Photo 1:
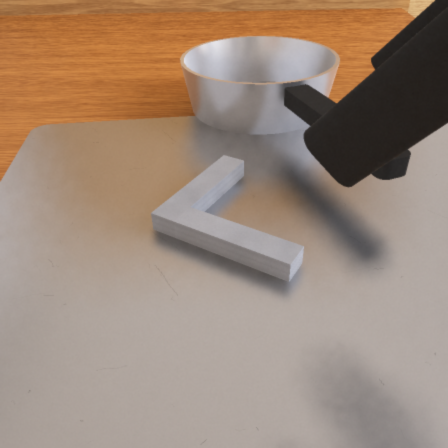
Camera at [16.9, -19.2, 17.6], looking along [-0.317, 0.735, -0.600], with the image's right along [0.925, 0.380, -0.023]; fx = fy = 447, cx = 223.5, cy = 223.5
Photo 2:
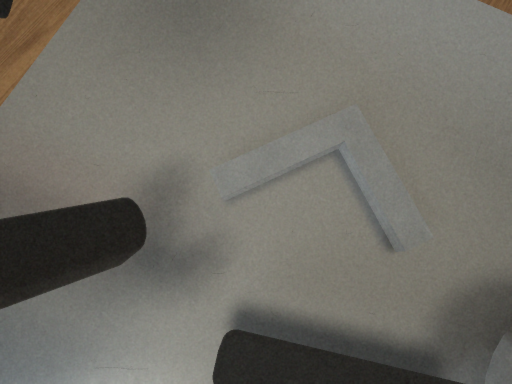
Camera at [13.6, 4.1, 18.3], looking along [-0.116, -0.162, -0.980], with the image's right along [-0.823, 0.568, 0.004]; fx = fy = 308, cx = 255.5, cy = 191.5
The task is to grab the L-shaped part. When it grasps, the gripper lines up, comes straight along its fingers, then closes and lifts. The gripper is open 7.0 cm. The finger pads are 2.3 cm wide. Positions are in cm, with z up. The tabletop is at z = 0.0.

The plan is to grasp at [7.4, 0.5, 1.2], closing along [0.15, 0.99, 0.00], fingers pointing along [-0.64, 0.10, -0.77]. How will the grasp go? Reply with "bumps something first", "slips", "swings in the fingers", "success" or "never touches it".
success
